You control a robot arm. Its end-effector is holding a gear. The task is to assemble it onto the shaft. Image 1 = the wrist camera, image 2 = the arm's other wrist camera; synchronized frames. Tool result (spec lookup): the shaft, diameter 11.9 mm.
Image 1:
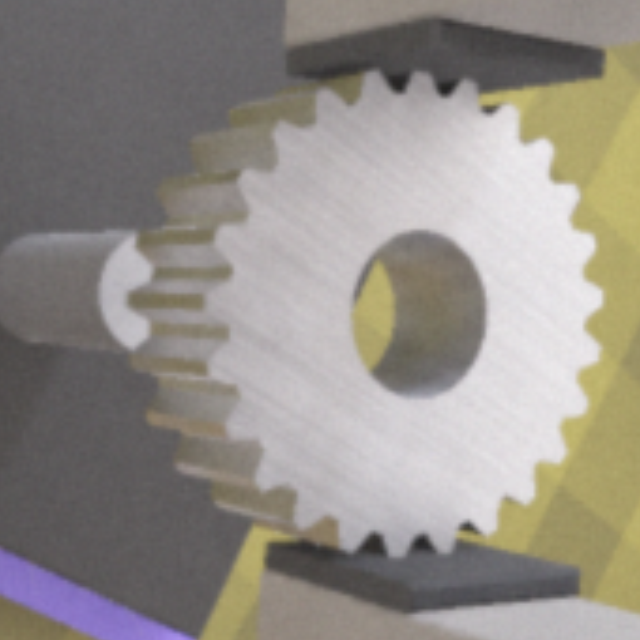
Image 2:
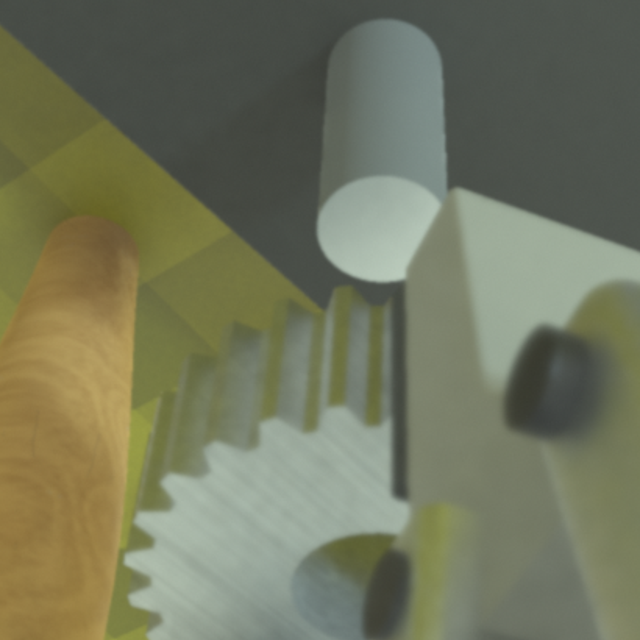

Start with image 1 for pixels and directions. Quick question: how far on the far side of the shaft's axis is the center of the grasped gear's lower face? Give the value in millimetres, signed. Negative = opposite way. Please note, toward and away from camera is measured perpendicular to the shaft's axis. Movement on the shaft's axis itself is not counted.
0.6
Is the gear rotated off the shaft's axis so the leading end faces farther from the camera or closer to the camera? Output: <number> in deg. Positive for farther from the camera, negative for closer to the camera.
1
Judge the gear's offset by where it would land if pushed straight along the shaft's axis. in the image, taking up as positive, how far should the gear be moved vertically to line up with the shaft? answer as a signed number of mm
+0.9 mm
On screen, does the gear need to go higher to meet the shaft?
Yes
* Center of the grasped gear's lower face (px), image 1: x=330, y=311
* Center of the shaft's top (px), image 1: x=156, y=293
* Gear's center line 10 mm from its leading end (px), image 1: x=404, y=314
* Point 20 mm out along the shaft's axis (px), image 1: x=267, y=297
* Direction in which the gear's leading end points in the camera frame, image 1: [-0.56, -0.03, 0.83]
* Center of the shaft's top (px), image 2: x=382, y=230
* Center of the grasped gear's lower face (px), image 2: x=382, y=469
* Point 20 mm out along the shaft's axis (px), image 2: x=380, y=380
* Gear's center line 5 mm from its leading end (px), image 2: x=380, y=517
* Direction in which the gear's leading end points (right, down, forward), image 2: [0.05, -0.67, 0.74]
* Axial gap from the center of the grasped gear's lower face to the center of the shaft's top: 28.8 mm
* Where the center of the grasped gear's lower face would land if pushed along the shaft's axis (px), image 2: x=384, y=240
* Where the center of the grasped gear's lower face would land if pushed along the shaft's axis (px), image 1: x=161, y=303
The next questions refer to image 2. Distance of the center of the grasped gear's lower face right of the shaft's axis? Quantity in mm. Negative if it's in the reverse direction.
0.2
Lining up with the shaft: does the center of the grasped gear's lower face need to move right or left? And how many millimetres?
Left, 0.2 mm
